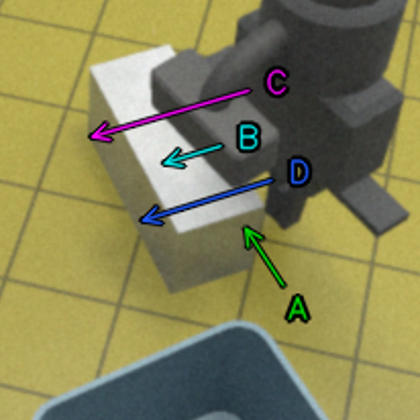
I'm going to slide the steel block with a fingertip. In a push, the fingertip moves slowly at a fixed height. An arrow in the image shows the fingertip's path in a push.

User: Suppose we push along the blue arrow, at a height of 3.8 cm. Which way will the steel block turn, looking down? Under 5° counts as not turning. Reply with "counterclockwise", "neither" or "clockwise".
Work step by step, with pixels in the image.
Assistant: The push goes from [271, 180] to [143, 220].
In the image, it goes mostly left.
The center of mass is at [169, 167]. Projected to the push's height, it's at [171, 153].
The push's line passes below the center of mass.
Pushing left, below the center of mass, turns it clockwise.
Answer: clockwise
